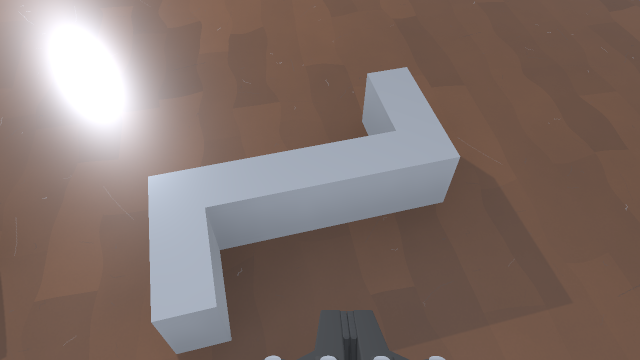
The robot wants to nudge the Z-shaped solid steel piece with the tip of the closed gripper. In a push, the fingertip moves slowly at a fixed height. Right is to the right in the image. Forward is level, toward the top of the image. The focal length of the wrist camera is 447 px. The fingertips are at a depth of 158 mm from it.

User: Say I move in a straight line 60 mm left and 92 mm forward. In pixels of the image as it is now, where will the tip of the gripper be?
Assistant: (213, 137)

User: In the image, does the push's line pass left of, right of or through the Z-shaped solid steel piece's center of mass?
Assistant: Left of it

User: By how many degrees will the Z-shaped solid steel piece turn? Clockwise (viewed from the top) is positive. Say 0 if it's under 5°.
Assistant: 39

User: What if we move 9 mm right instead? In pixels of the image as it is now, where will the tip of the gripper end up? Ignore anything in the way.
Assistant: (371, 327)

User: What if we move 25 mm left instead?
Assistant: (275, 327)

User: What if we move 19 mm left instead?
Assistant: (291, 327)

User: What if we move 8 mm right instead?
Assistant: (368, 327)

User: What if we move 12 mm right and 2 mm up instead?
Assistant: (380, 325)

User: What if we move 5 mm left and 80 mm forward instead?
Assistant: (329, 156)
